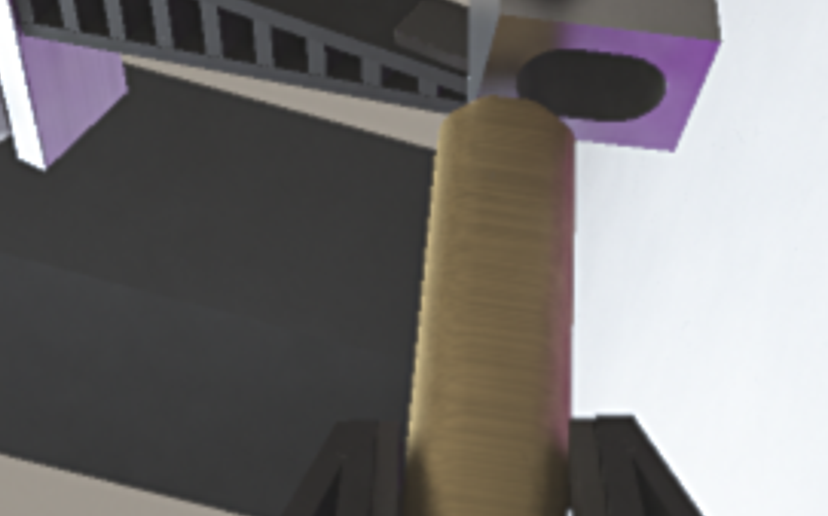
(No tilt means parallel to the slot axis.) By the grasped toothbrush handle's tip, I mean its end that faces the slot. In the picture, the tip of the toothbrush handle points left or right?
right
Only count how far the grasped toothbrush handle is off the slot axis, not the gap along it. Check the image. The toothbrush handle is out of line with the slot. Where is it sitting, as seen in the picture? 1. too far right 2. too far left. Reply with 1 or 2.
2
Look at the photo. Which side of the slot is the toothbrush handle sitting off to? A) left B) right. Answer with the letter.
A
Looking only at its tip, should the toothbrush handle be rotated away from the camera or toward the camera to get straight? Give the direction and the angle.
Toward the camera, 6°
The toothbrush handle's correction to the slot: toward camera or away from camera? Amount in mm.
Toward camera, 0.9 mm.
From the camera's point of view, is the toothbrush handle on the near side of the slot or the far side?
The far side.
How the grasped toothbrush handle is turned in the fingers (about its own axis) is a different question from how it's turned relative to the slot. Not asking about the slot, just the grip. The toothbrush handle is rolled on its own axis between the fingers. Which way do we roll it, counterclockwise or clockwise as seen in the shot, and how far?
Counterclockwise, 10°
